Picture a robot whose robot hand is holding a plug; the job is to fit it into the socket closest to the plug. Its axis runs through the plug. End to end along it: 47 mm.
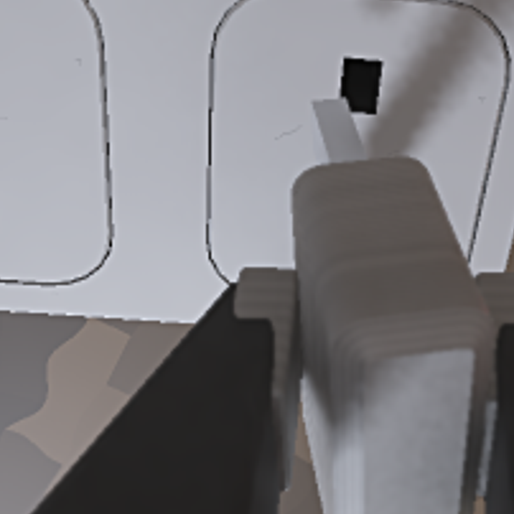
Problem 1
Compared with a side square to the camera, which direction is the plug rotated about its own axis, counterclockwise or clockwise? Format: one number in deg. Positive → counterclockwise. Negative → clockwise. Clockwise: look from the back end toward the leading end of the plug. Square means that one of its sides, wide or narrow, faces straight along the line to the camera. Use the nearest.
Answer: -12.7

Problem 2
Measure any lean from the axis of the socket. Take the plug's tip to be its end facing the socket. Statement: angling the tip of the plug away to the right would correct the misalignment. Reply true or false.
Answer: true

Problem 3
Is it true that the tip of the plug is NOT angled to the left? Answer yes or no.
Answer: no

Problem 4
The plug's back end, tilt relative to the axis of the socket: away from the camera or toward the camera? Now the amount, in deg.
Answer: away, 2.5 degrees

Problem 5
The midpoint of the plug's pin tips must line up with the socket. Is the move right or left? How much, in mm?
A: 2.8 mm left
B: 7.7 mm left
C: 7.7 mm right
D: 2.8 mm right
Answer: D

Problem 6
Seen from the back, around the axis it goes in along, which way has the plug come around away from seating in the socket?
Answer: Counterclockwise

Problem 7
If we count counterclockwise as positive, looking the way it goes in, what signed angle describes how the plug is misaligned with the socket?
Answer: 6.8°
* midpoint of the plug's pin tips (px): [330, 201]
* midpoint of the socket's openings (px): [350, 165]
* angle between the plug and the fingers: 12.4 degrees
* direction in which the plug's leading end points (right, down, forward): [-0.19, -0.69, 0.70]
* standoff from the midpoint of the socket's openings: 7.8 mm
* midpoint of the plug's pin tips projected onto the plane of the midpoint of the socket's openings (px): [329, 169]
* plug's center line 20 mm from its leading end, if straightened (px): [332, 297]
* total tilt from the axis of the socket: 8.8 degrees
